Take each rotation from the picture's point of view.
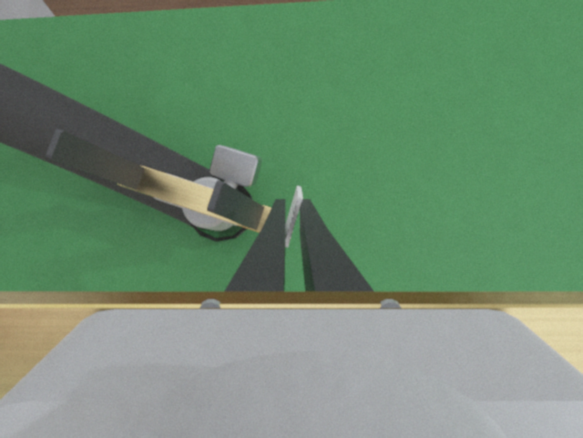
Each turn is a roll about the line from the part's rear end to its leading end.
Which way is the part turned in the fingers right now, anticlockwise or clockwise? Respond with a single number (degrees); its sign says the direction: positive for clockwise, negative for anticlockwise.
16
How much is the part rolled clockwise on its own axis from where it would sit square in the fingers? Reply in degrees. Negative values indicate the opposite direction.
16
